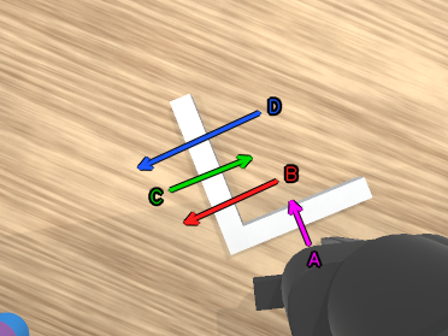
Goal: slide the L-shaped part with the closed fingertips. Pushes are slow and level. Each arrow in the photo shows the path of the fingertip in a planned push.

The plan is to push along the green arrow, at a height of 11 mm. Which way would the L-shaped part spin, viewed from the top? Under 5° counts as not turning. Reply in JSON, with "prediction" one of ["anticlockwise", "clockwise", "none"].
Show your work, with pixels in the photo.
The push goes from [171, 190] to [249, 158].
In the photo, it goes mostly right.
The center of mass is at [253, 190].
The push's line passes above the center of mass.
Pushing right, above the center of mass, turns it clockwise.
Answer: {"prediction": "clockwise"}
